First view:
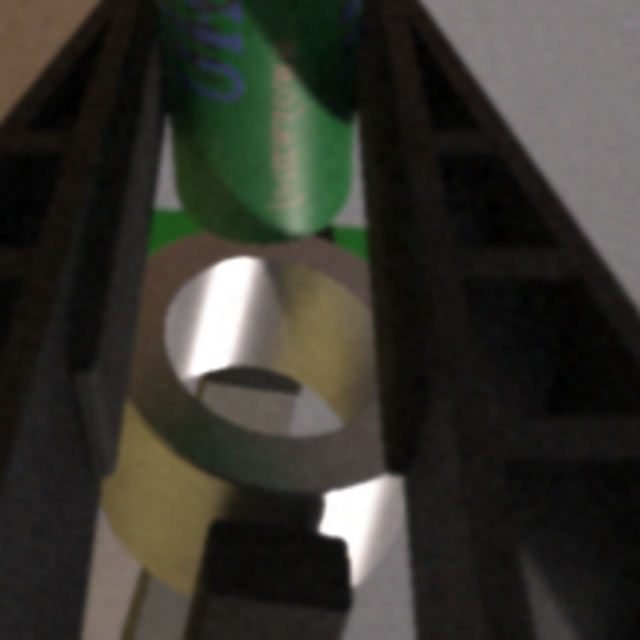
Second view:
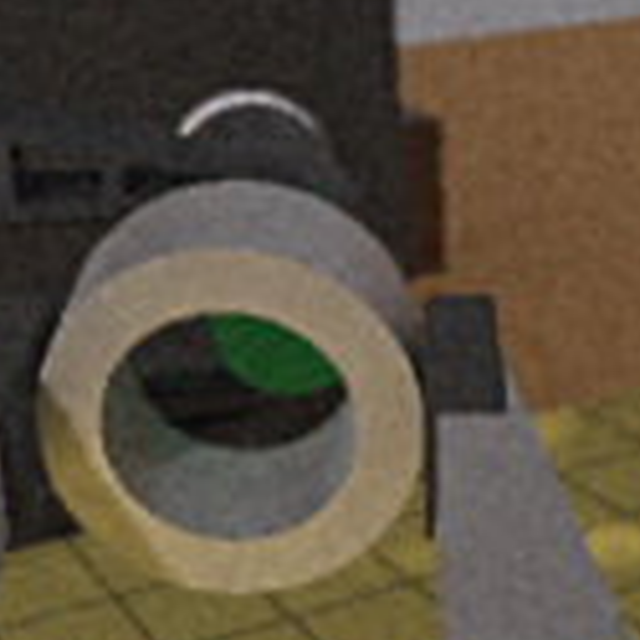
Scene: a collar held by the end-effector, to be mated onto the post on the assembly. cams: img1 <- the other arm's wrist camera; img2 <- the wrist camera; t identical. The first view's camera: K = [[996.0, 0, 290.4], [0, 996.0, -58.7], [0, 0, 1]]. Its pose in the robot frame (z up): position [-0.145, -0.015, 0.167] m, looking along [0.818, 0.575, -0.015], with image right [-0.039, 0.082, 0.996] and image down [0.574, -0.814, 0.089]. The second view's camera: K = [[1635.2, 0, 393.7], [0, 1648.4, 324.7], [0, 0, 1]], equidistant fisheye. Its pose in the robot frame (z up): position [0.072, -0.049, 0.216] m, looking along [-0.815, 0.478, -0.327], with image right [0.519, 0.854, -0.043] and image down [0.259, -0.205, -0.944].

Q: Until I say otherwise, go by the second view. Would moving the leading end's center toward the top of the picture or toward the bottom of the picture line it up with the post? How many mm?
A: down, 1.2 mm
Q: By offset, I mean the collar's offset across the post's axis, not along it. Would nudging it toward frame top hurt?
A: Yes
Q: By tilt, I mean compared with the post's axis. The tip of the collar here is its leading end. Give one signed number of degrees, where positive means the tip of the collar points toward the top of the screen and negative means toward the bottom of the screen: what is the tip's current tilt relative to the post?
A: 11
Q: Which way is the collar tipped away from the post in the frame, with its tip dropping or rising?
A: rising
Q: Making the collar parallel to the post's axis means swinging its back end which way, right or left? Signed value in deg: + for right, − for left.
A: +8
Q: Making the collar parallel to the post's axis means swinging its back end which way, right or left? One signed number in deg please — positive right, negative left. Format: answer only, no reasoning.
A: +8
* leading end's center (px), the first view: (277, 338)
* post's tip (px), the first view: (263, 175)
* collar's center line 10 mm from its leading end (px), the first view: (258, 416)
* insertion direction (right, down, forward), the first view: [0.00, -0.85, -0.52]
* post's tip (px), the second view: (291, 315)
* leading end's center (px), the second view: (243, 347)
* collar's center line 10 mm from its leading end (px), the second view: (233, 402)
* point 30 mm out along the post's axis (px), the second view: (321, 410)
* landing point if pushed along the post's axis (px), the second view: (235, 305)
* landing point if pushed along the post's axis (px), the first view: (276, 222)
